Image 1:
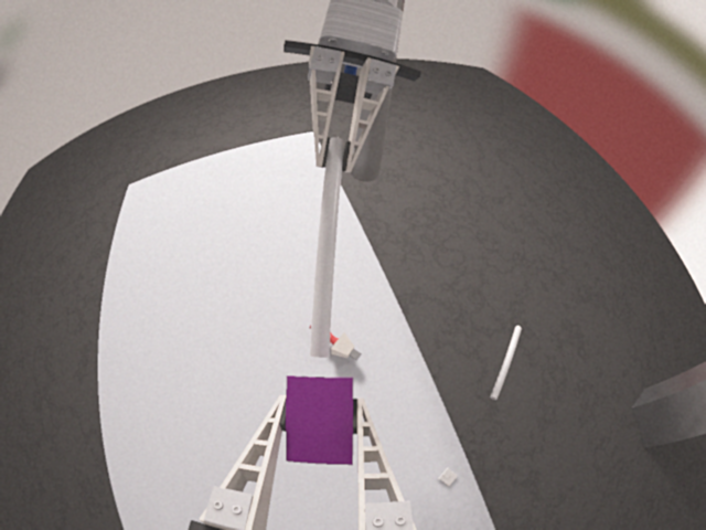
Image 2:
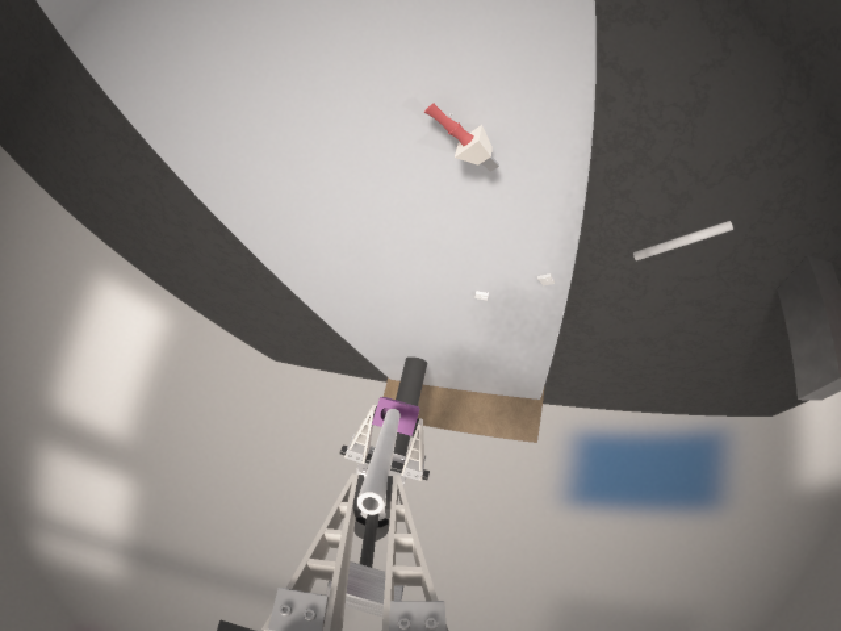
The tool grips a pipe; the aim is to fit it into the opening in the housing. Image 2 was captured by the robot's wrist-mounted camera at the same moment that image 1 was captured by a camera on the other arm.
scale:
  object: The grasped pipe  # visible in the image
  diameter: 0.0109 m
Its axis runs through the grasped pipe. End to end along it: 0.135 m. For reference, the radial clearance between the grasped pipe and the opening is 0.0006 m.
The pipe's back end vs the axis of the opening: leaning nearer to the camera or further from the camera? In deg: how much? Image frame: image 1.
nearer, 12 deg
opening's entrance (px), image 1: x=309, y=376
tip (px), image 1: x=319, y=356
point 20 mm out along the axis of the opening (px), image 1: x=310, y=340
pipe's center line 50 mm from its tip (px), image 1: x=324, y=267
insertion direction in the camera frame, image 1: [0.00, 0.94, -0.35]
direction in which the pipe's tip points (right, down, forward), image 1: [-0.05, 0.99, -0.16]
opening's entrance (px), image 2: x=387, y=414
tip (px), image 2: x=393, y=415
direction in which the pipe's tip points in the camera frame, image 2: [-0.02, 0.00, 1.00]
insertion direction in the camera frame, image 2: [-0.02, 0.20, 0.98]
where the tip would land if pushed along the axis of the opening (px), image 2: x=394, y=414
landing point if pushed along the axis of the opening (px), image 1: x=319, y=376

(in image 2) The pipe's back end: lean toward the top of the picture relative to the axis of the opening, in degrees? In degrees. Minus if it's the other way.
-12

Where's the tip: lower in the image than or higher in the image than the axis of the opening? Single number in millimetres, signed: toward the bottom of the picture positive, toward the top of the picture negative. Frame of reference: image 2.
0
